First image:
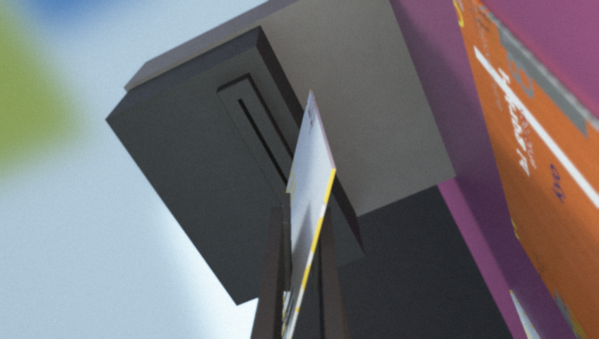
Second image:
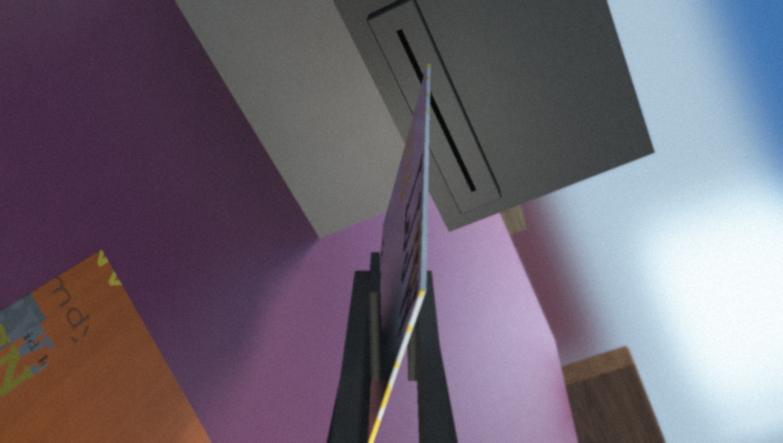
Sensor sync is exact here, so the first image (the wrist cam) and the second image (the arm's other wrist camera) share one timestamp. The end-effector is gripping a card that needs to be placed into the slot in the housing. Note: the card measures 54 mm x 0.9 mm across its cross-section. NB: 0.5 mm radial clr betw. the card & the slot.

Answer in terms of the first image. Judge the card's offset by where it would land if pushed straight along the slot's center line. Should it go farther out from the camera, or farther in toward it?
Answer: Farther out from the camera, 6.0 mm.
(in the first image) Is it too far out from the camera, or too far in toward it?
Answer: Too far in toward the camera, 6.0 mm.
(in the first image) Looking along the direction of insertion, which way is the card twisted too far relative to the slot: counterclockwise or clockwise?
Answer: clockwise
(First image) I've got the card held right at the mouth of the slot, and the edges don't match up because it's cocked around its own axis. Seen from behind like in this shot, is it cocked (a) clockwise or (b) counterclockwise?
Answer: a
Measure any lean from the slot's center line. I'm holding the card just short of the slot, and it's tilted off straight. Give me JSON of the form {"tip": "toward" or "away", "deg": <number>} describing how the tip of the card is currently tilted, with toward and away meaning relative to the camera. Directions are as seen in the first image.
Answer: {"tip": "away", "deg": 8}
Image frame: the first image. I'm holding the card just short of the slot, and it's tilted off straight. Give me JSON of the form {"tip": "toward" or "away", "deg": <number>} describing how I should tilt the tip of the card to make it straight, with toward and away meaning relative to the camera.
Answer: {"tip": "toward", "deg": 8}
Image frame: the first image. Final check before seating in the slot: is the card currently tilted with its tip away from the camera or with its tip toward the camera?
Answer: It is tilted with its tip 8° away from the camera.
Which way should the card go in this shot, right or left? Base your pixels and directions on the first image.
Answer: It should go left.
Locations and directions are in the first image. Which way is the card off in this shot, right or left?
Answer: It's off to the right.
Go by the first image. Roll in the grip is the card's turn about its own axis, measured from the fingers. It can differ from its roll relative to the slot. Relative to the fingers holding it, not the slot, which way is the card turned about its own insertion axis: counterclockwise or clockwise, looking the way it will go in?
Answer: Clockwise
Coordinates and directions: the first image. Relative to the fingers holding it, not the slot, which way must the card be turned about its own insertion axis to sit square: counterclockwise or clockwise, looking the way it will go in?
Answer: Counterclockwise
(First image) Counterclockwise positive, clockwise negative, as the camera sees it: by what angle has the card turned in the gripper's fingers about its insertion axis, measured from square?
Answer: -13°
